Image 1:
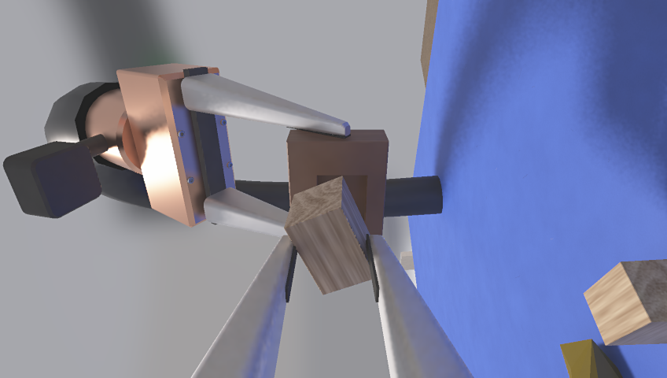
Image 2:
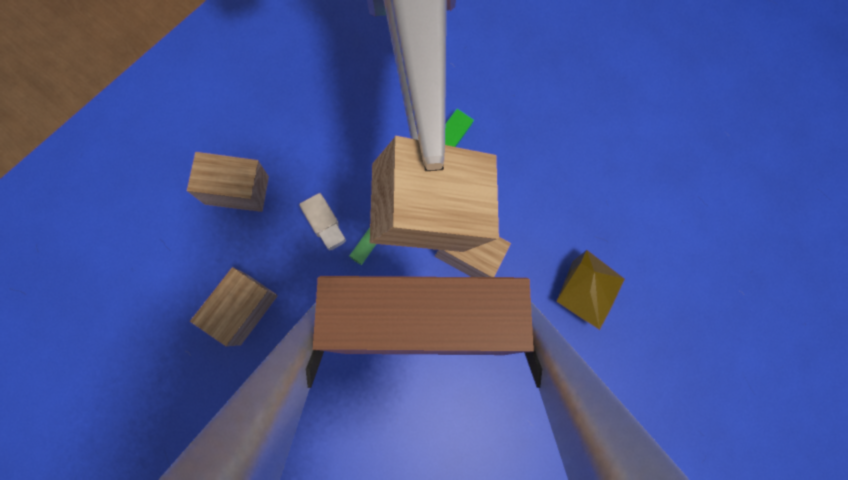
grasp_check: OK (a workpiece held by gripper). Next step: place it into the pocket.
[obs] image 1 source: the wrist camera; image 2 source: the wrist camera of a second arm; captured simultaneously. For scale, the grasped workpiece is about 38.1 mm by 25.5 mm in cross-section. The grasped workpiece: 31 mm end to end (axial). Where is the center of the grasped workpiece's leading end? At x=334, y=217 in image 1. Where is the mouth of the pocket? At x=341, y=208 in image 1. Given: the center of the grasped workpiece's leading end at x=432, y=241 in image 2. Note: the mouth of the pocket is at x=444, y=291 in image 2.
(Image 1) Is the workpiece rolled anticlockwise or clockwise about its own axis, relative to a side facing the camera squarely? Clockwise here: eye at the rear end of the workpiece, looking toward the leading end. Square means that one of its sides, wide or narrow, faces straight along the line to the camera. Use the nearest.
anticlockwise

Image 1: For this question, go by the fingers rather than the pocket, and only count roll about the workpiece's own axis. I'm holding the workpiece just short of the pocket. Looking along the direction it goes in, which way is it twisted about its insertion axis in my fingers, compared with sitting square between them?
Counterclockwise

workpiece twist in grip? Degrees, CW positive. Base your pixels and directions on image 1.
-24°

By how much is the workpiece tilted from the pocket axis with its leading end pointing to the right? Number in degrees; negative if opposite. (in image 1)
2

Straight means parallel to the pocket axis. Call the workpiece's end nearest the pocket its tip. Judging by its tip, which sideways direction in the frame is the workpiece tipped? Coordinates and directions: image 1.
Right

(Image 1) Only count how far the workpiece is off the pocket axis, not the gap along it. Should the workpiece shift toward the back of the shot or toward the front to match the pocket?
Toward the back

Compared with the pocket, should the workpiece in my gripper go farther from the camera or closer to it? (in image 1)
It should go farther from the camera.

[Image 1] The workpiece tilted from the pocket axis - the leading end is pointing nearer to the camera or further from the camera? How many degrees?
0 degrees

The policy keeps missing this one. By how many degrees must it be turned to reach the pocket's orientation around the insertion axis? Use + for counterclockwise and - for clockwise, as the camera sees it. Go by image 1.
-24°

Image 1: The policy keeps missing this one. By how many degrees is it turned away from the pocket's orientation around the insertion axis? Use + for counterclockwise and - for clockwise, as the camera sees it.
24°

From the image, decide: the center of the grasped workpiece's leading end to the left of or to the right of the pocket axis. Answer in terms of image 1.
left

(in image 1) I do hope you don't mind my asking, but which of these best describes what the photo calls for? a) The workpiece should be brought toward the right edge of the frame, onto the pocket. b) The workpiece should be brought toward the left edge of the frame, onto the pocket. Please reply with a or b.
a
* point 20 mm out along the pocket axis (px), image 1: x=342, y=227
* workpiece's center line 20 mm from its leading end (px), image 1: x=332, y=239
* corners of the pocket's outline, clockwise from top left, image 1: x=316, y=175, x=367, y=175, x=364, y=238, x=317, y=238
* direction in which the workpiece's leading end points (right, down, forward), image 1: [0.04, -0.44, 0.90]
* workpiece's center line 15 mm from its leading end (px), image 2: x=432, y=200
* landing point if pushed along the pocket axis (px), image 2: x=432, y=289
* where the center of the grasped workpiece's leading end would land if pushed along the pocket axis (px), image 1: x=333, y=201
